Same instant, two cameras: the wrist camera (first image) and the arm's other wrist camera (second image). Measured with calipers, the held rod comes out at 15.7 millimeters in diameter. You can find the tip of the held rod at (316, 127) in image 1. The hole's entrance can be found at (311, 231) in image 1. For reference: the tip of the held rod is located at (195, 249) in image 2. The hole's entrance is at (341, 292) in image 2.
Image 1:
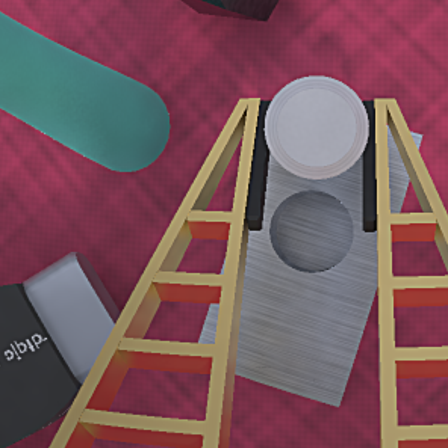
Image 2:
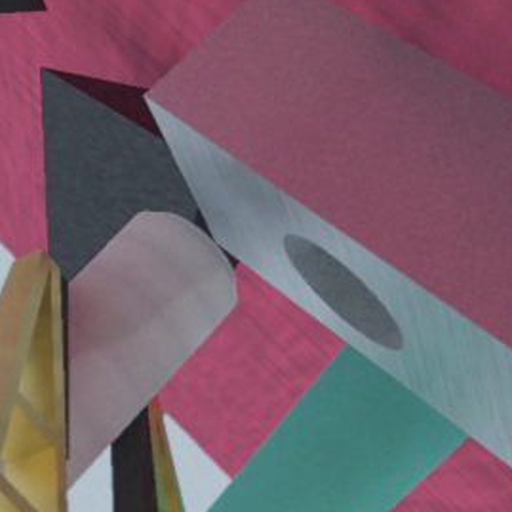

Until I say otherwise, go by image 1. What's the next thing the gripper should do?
Swing the held rod's tail end 4° left and 9° toward the top of the picture, pivoting on its leading end. Shift the held rod 1.1 mm left and 20.8 mm toward the bottom of the picture. Then push it straight in.
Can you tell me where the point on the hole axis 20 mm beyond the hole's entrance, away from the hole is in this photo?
(302, 230)
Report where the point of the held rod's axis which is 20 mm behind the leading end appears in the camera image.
(316, 127)
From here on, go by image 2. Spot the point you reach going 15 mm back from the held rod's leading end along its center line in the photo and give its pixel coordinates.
(111, 339)
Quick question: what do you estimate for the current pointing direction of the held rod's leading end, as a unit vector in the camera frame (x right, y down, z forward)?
[0.67, -0.66, 0.34]
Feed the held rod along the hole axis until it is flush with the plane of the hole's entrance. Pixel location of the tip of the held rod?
(224, 221)
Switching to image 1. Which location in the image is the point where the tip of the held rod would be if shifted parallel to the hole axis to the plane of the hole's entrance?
(317, 130)
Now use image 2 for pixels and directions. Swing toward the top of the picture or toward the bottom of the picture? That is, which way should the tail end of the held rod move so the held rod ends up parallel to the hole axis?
up
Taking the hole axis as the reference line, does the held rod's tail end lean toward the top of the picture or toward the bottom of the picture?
down
